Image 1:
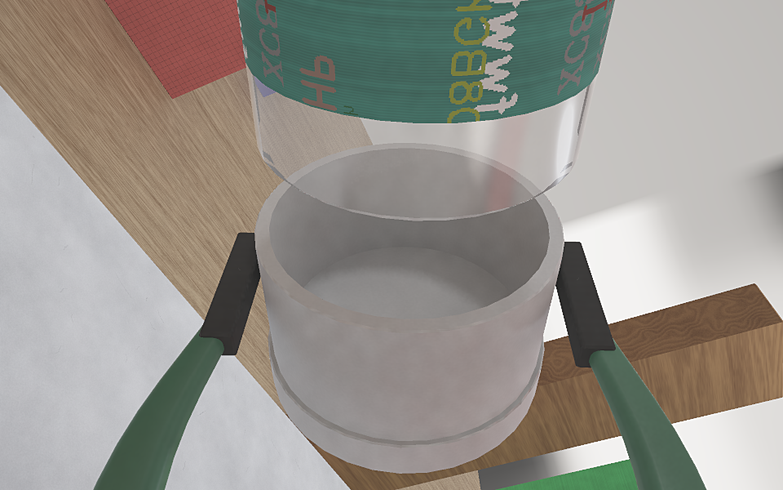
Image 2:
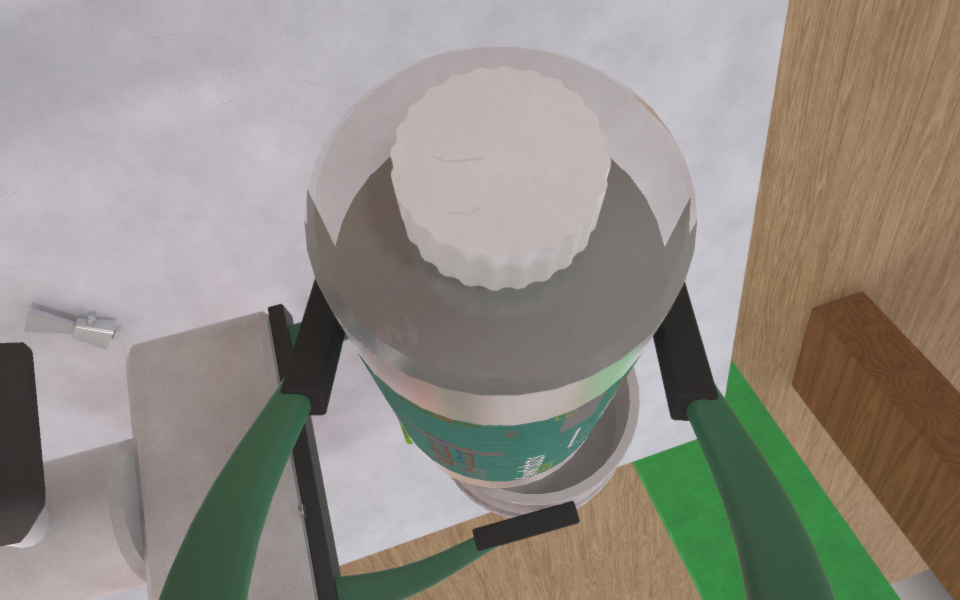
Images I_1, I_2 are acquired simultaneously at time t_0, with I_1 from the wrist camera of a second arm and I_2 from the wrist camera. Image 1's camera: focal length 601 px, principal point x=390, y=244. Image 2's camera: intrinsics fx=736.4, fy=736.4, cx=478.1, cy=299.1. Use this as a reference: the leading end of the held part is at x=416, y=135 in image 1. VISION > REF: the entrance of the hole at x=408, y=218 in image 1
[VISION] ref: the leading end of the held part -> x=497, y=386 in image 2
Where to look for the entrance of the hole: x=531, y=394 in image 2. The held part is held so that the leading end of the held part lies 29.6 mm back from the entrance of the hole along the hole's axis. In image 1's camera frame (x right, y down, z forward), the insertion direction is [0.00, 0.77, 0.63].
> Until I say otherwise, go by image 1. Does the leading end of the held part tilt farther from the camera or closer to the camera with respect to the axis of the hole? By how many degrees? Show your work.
Leading end at x=416, y=135
20 mm back along its center line: x=421, y=33
If it were straight, that would be at x=420, y=34
The difference has a component of 0.9 px farther from the camera
At about 2.04 px/mm, that's 0.9 / 2.04 = 0.4 mm
Its tail end leans asin(0.4 / 20) = 1° that way, so its leading end points closer to the camera
Answer: Closer, 1 deg
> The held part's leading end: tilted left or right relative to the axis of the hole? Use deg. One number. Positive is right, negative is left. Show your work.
Leading end at x=416, y=135
20 mm back along its center line: x=421, y=33
If it were straight, that would be at x=420, y=34
The difference has a component of 0.7 px right
At about 5.66 px/mm, that's 0.7 / 5.66 = 0.1 mm
Its tail end leans asin(0.1 / 20) = 0° that way
Answer: 0
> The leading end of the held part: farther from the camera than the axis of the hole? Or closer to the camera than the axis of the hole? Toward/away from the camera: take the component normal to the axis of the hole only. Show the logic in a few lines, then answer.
Image 1: leading end at x=416, y=135, hole at x=408, y=218
Image 2: leading end at x=497, y=386, hole at x=531, y=394
Let g be the gap along the axis, d the offset away from image 1's camera, and s the offset to the right in image 1
s ≈ 1.2 mm
In image 1 it looks 16.5 mm out along the axis: 0.8 g + 0.6 d = 16.5
In image 2 it looks -10.7 mm across the axis (right is positive): 0.93 d + 0.37 s = -10.7
Solving: g = 29.6 mm, d = -12.0 mm
Answer: Closer
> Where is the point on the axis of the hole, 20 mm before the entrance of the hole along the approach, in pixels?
x=410, y=146
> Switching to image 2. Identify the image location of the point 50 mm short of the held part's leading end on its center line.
x=498, y=336
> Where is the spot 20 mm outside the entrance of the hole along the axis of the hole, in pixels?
x=533, y=380
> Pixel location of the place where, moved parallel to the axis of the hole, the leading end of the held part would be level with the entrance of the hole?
x=499, y=406
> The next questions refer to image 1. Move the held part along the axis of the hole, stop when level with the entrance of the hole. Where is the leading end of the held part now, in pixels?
x=412, y=250
